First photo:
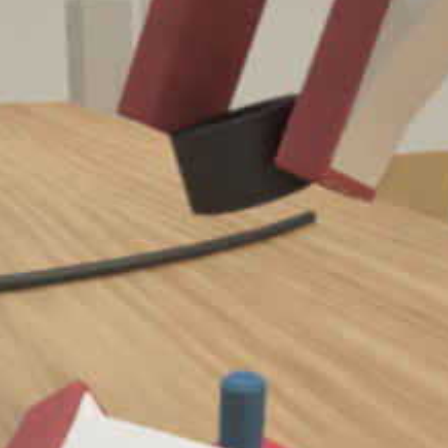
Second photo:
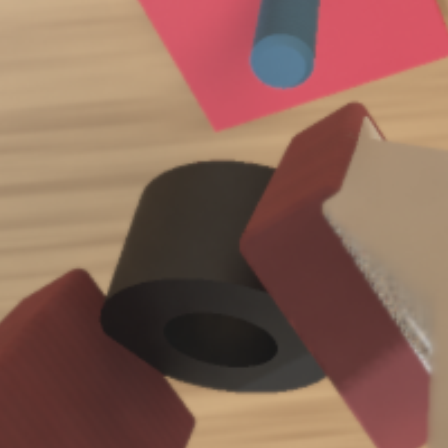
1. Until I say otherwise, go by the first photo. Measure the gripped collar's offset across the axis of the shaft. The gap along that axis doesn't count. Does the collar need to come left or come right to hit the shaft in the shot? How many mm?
Left, 0.8 mm

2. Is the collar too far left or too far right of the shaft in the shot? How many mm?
Right, 0.8 mm

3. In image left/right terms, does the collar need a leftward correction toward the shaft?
Yes

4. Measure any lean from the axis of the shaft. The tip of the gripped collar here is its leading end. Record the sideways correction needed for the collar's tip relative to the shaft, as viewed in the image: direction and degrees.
Left, 18°

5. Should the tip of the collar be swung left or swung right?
It should be swung left.

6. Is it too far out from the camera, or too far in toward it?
Too far out from the camera, 1.4 mm.
